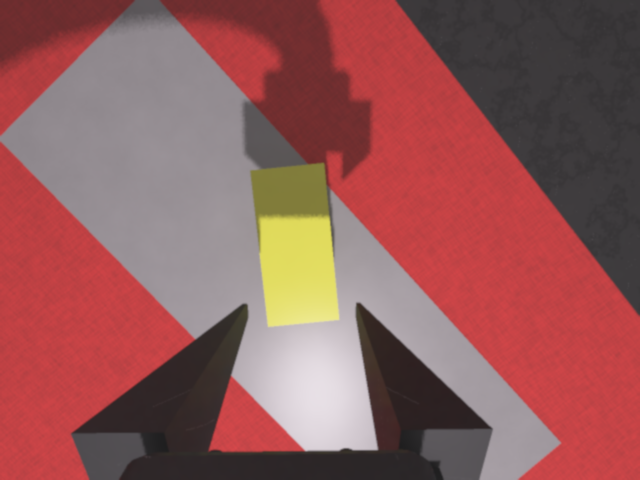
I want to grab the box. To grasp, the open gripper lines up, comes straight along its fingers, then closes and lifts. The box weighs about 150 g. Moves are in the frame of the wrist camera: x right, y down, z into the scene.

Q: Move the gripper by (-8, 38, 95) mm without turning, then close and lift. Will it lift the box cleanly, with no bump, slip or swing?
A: No
